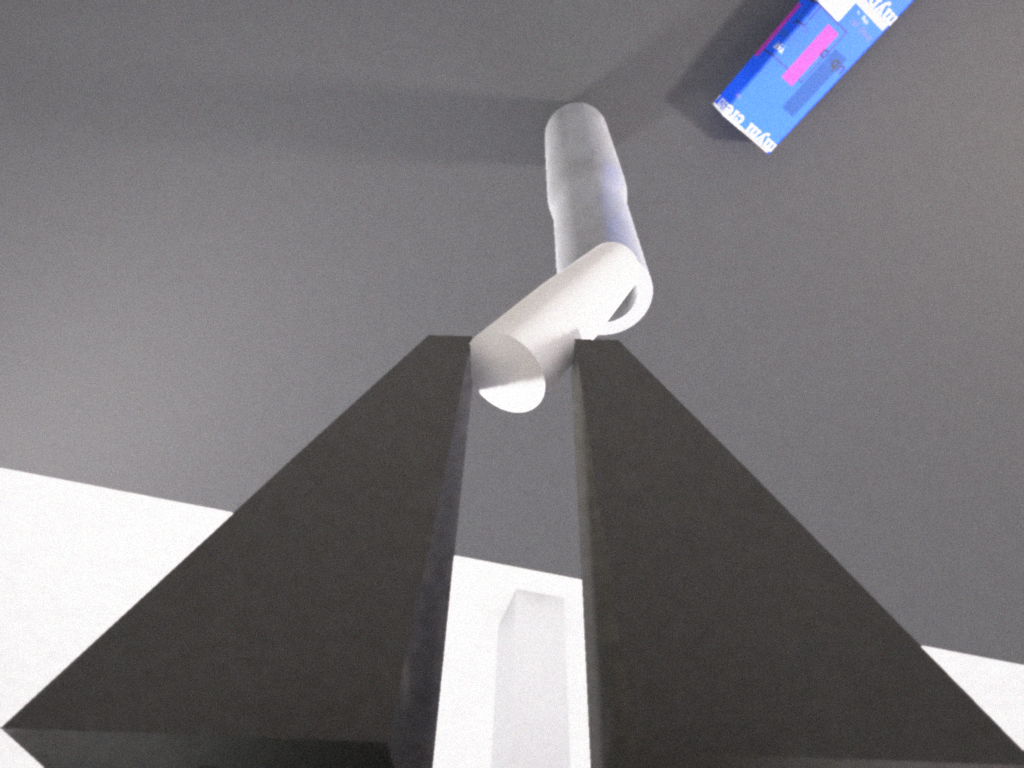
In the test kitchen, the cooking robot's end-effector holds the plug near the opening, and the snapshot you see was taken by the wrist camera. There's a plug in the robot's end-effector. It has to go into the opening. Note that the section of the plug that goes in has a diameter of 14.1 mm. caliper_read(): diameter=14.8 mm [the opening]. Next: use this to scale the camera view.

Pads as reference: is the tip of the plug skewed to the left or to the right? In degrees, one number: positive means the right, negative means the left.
29
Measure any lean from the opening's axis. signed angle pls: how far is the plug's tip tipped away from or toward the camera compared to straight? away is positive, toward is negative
+10°
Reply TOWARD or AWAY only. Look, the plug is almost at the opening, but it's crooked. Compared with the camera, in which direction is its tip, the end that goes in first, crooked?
AWAY
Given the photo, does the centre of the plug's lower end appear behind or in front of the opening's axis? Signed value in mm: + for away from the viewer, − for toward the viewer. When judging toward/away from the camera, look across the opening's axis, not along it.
-9.4
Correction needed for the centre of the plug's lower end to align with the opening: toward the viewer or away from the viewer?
away
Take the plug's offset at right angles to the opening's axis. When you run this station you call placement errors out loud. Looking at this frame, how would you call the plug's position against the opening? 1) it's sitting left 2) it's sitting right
2
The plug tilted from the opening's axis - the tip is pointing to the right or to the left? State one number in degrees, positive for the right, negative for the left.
27
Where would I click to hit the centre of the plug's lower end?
(613, 267)
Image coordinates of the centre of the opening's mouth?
(605, 295)
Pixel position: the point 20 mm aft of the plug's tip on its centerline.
(573, 306)
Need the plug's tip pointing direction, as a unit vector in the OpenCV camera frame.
[0.50, -0.50, 0.70]
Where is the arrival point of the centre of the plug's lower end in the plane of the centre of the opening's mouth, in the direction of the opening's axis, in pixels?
(610, 256)
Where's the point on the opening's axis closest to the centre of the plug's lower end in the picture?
(607, 307)
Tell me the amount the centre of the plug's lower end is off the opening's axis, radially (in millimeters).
9.8
